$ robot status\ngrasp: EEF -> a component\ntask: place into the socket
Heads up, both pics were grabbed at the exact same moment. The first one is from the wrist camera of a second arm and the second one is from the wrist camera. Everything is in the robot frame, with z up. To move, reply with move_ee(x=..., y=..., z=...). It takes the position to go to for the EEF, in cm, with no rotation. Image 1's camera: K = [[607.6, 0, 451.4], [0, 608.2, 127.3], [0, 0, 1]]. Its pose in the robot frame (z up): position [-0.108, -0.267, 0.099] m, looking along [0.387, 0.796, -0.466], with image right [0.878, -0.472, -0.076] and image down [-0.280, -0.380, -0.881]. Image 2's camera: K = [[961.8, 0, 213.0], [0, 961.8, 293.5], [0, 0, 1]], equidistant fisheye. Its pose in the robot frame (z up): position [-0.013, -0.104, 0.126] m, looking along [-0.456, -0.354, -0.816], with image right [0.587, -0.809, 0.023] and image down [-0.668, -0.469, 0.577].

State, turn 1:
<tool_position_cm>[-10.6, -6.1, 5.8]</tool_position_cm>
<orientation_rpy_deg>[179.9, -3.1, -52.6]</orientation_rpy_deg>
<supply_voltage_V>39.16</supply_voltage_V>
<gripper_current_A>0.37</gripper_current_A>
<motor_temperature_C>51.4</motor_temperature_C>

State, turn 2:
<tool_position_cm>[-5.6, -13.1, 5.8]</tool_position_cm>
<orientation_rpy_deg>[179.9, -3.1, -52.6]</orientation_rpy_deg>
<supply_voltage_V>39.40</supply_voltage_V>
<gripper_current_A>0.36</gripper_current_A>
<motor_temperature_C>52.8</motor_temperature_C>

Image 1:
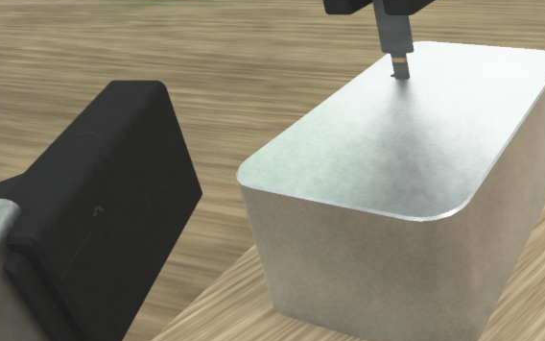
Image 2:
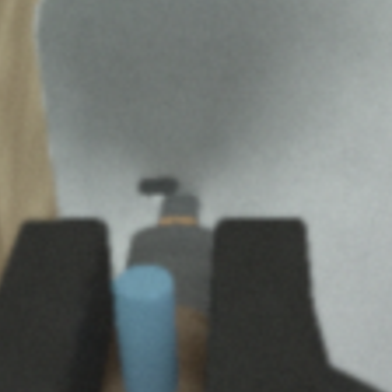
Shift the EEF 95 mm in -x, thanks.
move_ee(x=-15.1, y=-13.1, z=5.8)
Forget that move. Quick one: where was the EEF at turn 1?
[-10.6, -6.1, 5.8]
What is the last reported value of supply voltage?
39.40 V
